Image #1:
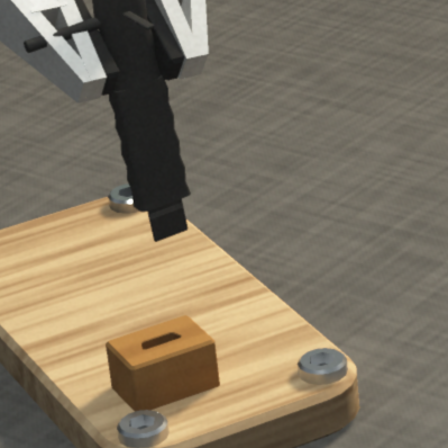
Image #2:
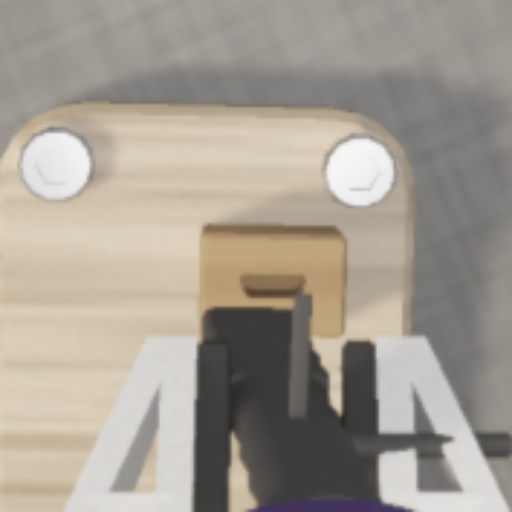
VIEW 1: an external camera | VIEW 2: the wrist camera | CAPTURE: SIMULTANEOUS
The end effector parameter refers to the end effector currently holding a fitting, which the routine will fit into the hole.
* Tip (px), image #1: x=169, y=234
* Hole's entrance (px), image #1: x=159, y=340
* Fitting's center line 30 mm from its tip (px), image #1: x=123, y=26
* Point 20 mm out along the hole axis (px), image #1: x=142, y=209
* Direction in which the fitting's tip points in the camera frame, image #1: [0.18, 0.89, 0.43]
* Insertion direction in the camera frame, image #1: [0.09, 0.88, 0.47]
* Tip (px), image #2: x=243, y=315
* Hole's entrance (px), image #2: x=274, y=286
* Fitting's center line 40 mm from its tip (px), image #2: x=314, y=494
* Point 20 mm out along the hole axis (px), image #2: x=290, y=328
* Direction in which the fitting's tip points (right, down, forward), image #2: [-0.12, -0.19, 0.97]
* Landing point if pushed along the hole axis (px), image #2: x=235, y=285
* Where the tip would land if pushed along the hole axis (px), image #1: x=182, y=332

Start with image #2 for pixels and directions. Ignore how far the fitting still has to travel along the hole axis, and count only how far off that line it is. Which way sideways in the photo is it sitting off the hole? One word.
left

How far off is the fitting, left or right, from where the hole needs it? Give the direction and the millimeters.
3.4 mm left

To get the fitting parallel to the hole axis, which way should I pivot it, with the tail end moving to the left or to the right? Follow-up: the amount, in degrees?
Left, 3 degrees

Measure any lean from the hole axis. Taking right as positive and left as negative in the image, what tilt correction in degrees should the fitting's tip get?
3°

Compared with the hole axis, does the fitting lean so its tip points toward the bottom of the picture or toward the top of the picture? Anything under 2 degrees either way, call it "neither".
Up

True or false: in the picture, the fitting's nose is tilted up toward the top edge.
True

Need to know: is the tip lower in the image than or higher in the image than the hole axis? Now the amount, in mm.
Higher, 0.2 mm

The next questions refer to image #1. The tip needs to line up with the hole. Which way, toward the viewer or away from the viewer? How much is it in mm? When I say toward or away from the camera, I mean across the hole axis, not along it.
Toward, 1.2 mm

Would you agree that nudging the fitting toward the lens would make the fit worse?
No

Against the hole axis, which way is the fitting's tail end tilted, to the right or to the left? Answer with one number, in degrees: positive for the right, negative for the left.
-5

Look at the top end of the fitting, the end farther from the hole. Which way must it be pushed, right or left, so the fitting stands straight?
Right
